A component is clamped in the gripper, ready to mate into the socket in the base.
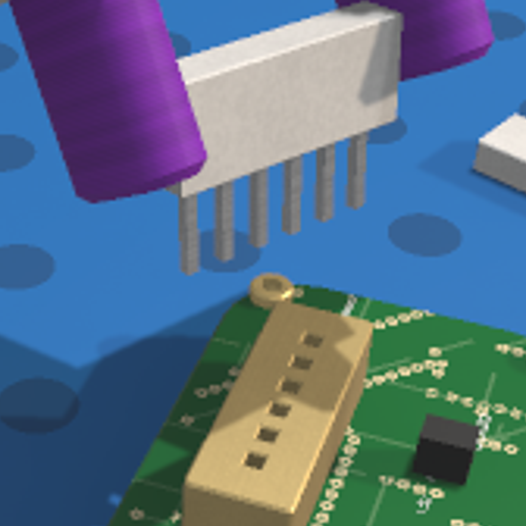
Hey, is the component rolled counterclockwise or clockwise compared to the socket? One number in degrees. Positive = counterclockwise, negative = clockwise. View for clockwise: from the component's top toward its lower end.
-33
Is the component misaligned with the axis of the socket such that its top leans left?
yes
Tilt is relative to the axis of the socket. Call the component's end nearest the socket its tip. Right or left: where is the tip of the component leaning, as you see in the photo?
right
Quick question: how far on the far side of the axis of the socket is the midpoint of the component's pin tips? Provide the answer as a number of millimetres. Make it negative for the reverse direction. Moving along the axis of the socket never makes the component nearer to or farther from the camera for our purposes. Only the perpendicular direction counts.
-1
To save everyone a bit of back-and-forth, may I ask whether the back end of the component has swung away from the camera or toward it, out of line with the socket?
Away
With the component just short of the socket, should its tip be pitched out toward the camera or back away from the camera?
Back away from the camera
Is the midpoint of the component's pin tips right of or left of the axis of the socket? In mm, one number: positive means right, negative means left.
-3
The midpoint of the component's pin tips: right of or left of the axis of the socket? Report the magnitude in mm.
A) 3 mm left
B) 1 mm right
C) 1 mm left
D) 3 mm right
A
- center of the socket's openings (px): [284, 396]
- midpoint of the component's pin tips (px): [274, 237]
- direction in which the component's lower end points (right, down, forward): [0.05, 0.80, 0.60]
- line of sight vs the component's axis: 64°
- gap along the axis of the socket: 25 mm
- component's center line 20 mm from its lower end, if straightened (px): [289, 82]
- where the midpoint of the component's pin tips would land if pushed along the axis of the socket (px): [259, 400]
